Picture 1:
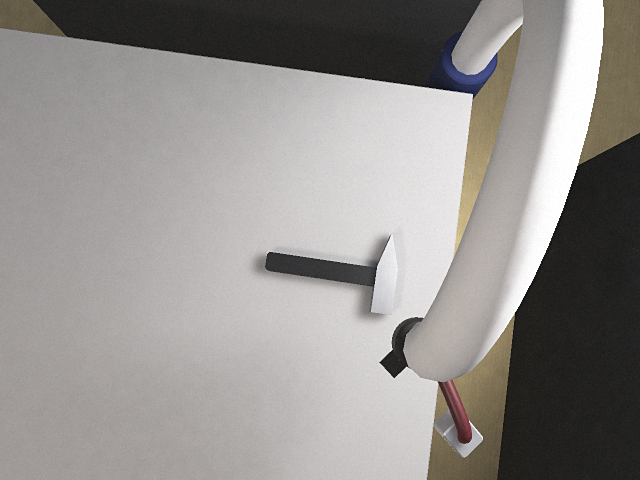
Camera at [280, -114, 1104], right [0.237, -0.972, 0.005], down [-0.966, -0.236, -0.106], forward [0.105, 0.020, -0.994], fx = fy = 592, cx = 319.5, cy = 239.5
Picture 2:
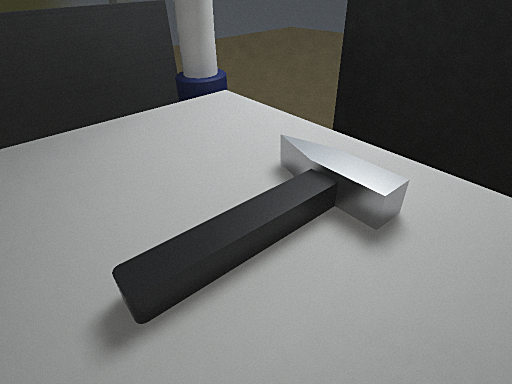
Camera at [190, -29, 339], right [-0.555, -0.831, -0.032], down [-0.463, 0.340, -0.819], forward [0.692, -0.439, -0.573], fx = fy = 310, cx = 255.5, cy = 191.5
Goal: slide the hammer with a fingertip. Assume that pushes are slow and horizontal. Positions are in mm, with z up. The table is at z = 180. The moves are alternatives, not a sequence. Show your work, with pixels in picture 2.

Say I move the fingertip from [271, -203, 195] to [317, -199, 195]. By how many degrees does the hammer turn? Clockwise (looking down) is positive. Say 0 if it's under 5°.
Center of mass: [332, 182]
Path: [406, 223] to [351, 193]
Looking along the push, its line passes 1 mm left of the center of mass.
That leaves almost no lever to turn it.
Answer: 0

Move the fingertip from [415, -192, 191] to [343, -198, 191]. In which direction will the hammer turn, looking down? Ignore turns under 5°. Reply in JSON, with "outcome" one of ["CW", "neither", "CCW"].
Center of mass: [332, 182]
Path: [270, 153] to [326, 183]
The line of the push goes through the center of mass.
The fingertip meets that side 74° from head-on, so it slides along it, and the force ends up left of the center of mass.
That turns it clockwise.
Answer: {"outcome": "CW"}
